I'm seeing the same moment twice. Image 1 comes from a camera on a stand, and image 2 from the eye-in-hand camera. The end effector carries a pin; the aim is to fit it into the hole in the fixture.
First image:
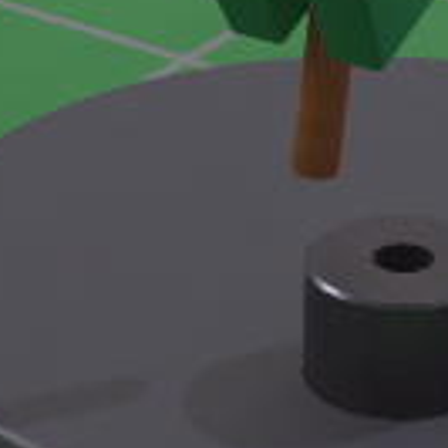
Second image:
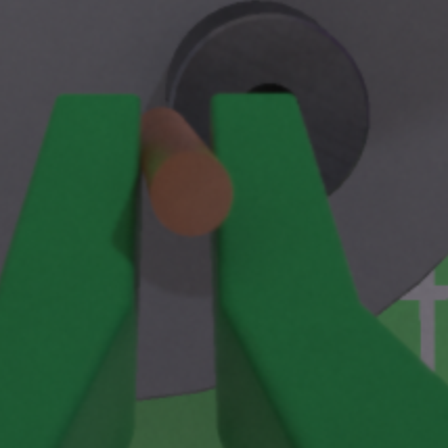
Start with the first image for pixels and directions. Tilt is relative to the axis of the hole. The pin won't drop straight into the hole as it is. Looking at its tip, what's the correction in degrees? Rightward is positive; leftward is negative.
+5.2°
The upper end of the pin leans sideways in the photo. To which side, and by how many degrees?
Right, 5.2°
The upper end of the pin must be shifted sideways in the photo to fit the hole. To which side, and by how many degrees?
Left, 5.2°
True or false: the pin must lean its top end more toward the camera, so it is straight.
True
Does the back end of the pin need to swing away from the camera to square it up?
No
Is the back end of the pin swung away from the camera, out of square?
Yes
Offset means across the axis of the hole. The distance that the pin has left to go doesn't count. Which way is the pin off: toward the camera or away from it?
Away from the camera, 5.3 mm.
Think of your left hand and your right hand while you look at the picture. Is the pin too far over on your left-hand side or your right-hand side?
It's too far over on the left-hand side.
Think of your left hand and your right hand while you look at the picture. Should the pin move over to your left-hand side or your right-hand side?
It should move over to the right-hand side.
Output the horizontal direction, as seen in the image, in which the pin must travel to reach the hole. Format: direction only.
right
